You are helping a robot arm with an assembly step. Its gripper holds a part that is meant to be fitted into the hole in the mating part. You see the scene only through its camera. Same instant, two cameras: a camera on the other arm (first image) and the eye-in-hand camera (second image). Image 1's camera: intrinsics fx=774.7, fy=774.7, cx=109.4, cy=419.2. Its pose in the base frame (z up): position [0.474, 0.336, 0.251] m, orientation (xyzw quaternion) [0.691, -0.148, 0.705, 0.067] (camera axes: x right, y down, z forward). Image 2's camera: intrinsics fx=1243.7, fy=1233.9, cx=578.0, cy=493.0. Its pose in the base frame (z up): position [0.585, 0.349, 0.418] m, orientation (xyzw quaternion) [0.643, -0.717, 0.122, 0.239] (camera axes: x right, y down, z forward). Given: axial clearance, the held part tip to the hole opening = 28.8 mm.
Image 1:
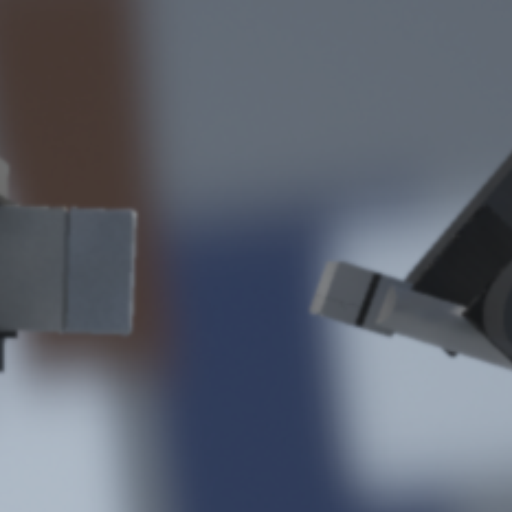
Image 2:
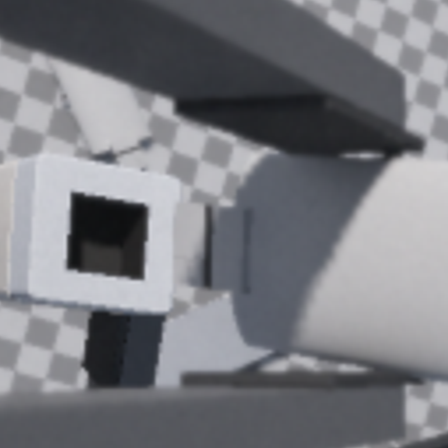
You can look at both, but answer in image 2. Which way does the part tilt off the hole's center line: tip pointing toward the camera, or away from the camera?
Toward
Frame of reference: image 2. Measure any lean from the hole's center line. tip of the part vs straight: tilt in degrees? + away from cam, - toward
-15°
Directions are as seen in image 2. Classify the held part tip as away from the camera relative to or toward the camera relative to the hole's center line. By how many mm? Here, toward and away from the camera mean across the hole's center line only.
Away, 0.2 mm
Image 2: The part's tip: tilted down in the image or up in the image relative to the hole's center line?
Up
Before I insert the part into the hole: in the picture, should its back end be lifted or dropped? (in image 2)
Lifted
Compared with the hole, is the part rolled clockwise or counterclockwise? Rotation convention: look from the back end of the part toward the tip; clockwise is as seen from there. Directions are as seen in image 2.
Counterclockwise
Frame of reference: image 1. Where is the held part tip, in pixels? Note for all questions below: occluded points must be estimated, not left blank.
[323, 287]
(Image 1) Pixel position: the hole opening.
[131, 276]
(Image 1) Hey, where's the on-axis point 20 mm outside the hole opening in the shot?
[263, 281]
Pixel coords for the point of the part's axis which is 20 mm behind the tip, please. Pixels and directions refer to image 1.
[450, 327]
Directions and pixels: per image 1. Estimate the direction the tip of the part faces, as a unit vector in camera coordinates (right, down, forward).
[-0.95, -0.30, 0.00]
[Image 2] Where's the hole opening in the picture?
[108, 236]
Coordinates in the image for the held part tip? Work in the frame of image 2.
[205, 244]
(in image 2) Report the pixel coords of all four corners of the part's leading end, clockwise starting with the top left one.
[174, 203], [237, 209], [234, 283], [171, 281]
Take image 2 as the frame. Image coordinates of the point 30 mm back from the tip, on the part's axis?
[416, 270]
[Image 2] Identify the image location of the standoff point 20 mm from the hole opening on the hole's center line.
[169, 232]
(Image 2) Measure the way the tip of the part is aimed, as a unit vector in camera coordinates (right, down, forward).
[-0.80, -0.19, 0.57]
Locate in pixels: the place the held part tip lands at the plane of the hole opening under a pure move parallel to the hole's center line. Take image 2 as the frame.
[112, 250]
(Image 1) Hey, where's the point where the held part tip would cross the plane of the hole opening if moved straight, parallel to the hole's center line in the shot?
[131, 280]
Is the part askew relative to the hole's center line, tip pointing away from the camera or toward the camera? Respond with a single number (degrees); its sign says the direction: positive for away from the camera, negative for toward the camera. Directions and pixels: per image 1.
4
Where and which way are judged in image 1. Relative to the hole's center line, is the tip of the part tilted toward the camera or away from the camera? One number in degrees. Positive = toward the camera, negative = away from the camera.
-4
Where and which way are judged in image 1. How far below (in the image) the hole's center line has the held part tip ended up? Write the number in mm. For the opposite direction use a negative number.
0.5
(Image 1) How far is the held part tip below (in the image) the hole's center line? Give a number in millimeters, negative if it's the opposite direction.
0.5
